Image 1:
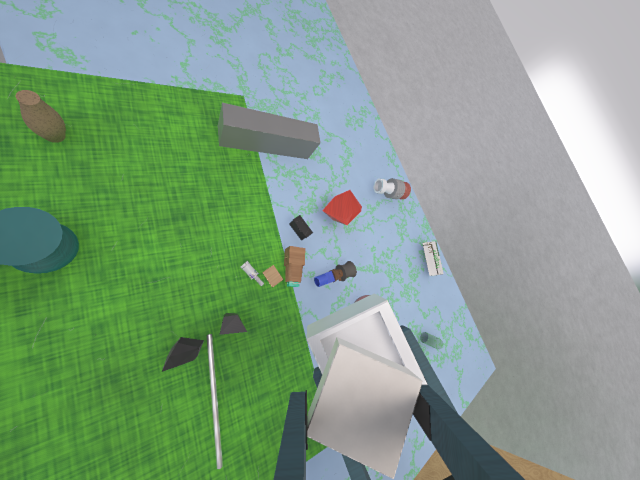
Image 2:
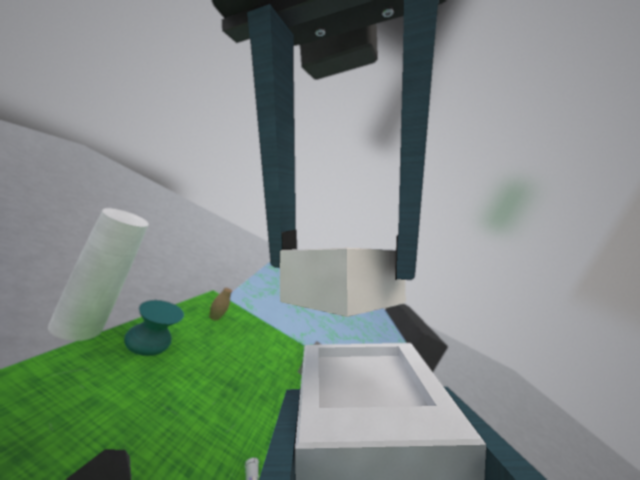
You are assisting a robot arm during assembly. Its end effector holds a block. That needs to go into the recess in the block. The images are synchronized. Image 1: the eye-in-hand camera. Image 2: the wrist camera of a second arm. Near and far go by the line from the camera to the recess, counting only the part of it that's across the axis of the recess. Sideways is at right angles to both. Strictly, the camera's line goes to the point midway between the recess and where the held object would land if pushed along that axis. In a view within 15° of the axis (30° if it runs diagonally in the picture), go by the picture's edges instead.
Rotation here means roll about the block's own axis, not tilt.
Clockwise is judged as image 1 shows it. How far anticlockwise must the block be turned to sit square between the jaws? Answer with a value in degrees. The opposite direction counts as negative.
+25
